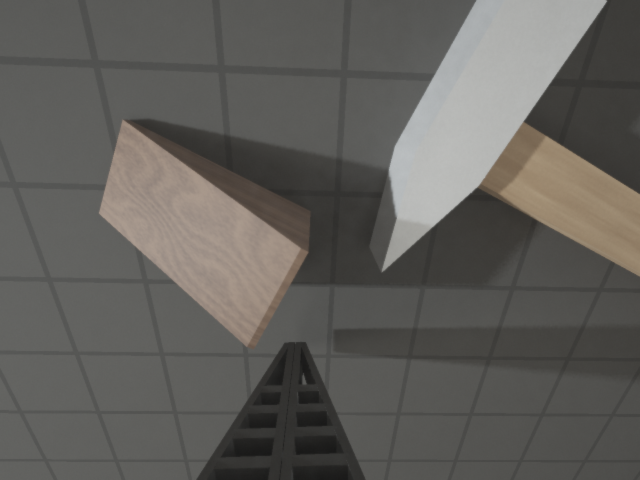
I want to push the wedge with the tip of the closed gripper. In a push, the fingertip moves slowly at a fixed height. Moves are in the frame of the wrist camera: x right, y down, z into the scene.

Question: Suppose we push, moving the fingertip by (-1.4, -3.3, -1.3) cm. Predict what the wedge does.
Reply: It slides along with almost no turn.
